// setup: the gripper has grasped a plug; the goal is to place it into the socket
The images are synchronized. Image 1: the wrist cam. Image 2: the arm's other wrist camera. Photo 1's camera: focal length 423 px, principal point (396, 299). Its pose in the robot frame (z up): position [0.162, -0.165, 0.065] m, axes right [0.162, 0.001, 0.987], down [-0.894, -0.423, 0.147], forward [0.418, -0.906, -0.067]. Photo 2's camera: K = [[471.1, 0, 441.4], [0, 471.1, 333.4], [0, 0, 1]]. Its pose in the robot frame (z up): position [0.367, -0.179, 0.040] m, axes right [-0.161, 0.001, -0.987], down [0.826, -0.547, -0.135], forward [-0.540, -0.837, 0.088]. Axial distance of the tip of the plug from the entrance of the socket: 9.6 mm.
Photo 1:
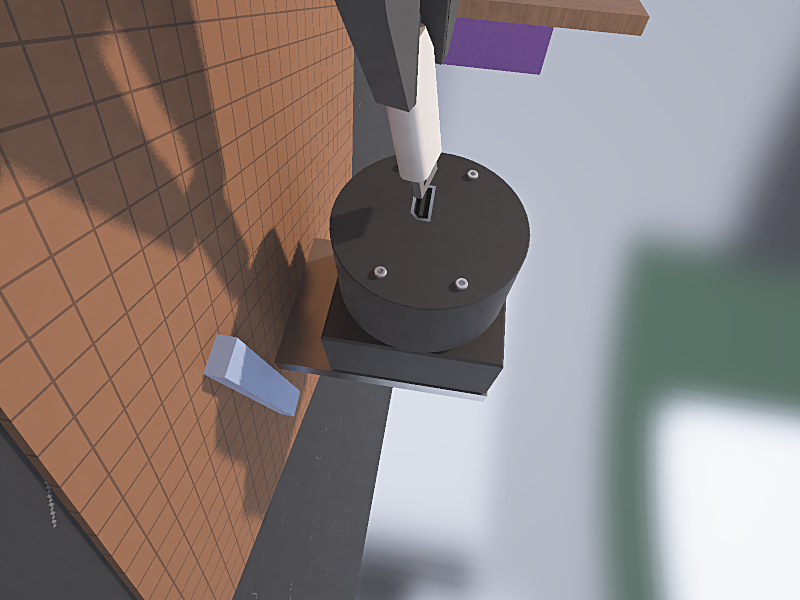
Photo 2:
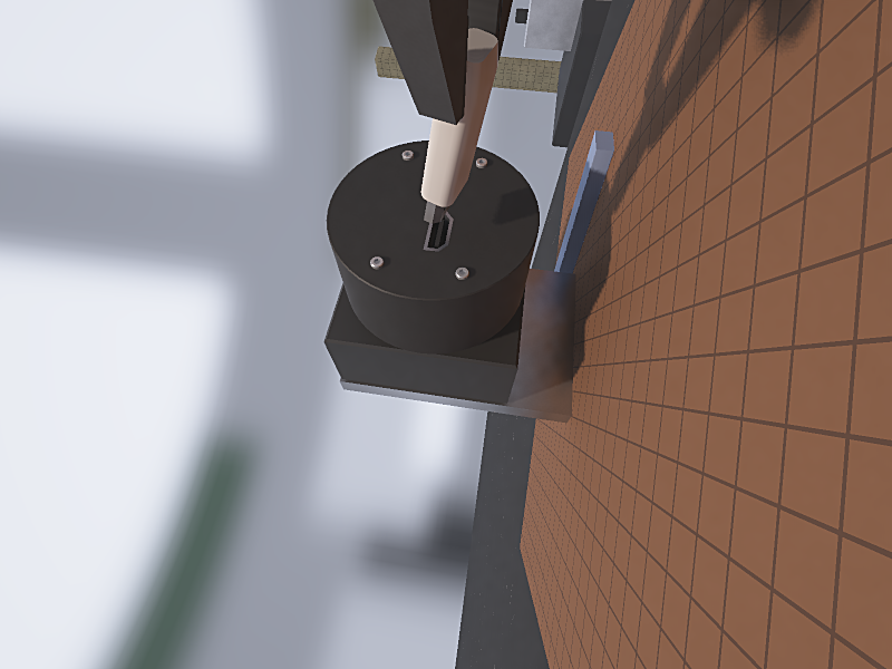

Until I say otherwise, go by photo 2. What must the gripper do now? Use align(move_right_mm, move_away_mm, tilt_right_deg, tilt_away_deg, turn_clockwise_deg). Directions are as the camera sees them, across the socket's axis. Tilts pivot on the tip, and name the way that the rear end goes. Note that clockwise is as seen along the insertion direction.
align(-0.4, -0.1, -10, 0, -15)

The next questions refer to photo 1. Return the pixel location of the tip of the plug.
(423, 182)

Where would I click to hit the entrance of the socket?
(422, 202)

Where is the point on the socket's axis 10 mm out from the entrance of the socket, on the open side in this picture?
(424, 181)

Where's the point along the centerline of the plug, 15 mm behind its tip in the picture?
(419, 148)

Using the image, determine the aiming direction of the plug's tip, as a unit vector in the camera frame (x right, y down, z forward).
[0.15, 0.47, 0.87]

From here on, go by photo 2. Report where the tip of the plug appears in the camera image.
(440, 208)

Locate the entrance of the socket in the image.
(439, 230)

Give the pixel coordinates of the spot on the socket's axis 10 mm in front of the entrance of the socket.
(438, 208)

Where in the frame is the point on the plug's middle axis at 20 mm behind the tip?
(451, 154)

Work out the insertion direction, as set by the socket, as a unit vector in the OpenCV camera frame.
[0.01, 0.49, 0.87]

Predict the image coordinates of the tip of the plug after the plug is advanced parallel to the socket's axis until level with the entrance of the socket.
(440, 230)

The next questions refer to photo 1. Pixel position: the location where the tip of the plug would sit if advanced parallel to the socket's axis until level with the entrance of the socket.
(421, 202)

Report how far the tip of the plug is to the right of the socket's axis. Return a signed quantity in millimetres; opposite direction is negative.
0

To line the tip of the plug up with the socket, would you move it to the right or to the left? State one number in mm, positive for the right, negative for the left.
0
